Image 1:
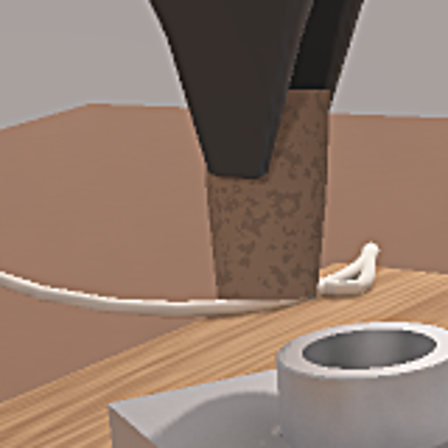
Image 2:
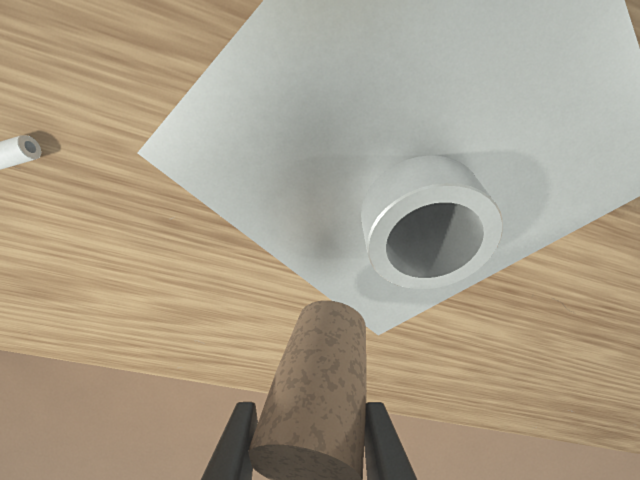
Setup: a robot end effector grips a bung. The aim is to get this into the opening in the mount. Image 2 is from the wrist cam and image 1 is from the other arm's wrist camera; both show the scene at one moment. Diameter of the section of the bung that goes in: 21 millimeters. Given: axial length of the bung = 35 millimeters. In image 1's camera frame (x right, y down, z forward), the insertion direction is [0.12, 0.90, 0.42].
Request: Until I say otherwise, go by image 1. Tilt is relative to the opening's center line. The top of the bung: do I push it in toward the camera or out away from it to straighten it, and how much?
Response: In toward the camera, 11 degrees
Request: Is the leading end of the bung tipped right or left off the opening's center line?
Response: left
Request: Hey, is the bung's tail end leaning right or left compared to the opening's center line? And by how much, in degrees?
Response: right, 3 degrees
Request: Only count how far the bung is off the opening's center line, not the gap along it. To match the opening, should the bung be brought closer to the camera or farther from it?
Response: Closer
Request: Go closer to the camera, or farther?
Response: Closer.
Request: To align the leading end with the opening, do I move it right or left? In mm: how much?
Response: right, 16.6 mm
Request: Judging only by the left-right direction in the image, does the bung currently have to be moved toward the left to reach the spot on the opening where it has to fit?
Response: No
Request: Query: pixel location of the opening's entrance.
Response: (368, 348)
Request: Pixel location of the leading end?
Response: (267, 296)
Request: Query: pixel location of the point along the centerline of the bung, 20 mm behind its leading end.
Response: (266, 181)
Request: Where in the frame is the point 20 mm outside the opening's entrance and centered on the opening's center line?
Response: (363, 227)
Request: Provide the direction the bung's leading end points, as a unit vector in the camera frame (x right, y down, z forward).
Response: [0.04, 0.97, 0.25]
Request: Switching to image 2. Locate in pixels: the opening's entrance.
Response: (434, 243)
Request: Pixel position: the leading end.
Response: (332, 323)
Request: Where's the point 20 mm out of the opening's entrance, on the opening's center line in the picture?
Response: (463, 312)
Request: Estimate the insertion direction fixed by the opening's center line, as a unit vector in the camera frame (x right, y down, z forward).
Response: [-0.01, -0.61, 0.79]
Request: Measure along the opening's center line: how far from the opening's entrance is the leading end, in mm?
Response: 1.9 mm
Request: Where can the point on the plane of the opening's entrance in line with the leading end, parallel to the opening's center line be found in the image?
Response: (331, 317)
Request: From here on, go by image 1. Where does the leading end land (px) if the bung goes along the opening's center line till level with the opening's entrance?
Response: (268, 306)
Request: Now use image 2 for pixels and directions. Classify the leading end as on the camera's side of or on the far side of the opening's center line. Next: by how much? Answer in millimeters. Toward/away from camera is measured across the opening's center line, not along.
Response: far side, 19.2 mm
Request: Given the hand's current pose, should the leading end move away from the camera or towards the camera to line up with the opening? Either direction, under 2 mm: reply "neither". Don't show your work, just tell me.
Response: towards
